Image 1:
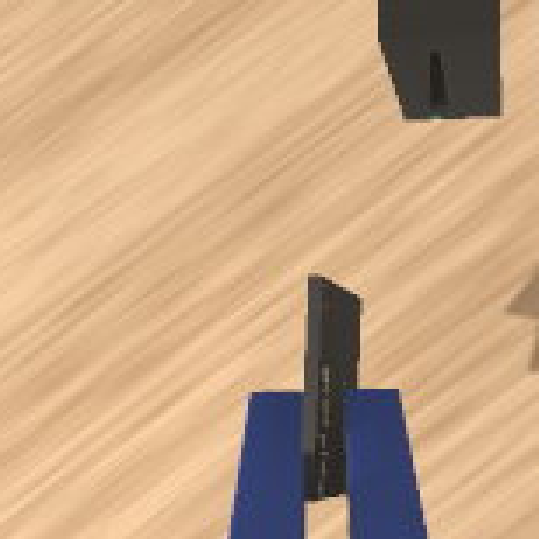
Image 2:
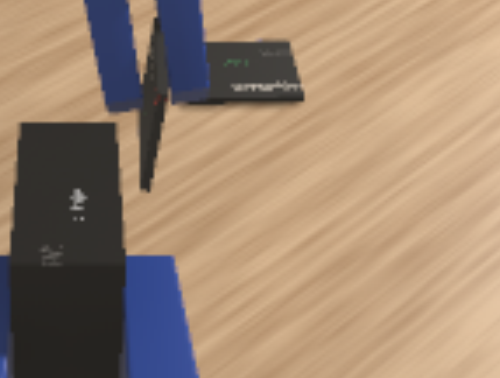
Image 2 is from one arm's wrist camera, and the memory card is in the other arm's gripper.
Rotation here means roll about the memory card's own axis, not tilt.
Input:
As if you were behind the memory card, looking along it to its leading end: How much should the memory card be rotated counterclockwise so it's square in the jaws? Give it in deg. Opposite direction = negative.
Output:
-15.5
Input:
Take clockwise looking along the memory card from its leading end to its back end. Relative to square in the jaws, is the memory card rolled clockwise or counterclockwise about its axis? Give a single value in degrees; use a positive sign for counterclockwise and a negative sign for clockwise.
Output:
-15.5
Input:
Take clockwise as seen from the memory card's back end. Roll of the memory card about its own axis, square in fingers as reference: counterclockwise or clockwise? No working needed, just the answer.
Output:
counterclockwise
